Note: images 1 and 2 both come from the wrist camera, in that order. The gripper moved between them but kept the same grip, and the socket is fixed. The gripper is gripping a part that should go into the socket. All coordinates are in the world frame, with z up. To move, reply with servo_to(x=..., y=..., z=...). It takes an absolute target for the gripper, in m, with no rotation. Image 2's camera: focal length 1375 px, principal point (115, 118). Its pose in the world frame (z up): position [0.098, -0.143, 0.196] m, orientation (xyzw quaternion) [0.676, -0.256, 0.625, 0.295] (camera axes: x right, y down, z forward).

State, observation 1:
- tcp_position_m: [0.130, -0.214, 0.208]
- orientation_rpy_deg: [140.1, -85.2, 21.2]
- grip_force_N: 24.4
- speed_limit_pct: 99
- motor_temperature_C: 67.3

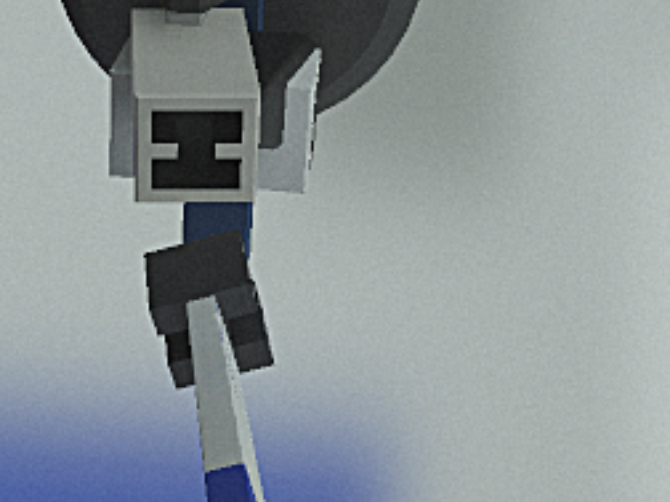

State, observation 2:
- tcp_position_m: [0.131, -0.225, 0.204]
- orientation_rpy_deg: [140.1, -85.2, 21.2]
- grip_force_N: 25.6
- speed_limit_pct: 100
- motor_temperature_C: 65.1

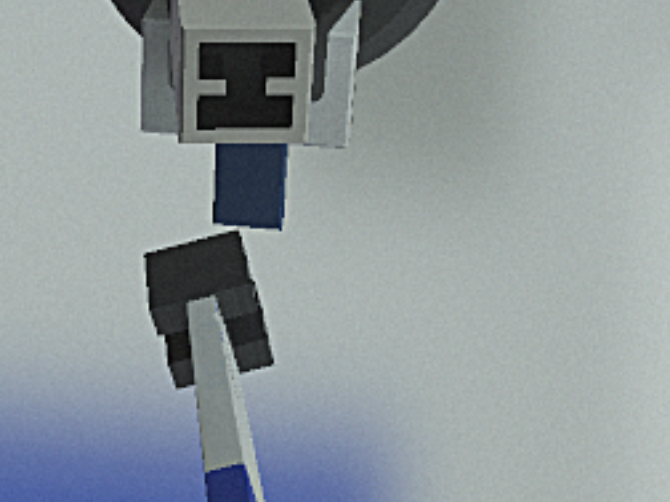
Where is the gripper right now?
[0.131, -0.225, 0.204]

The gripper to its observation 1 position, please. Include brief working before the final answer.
Now at [0.131, -0.225, 0.204]
Move by [-0.001, 0.011, 0.004]
x: 0.131 - 0.001 = 0.130
y: -0.225 + 0.011 = -0.214
z: 0.204 + 0.004 = 0.208
So: servo_to(x=0.130, y=-0.214, z=0.208)
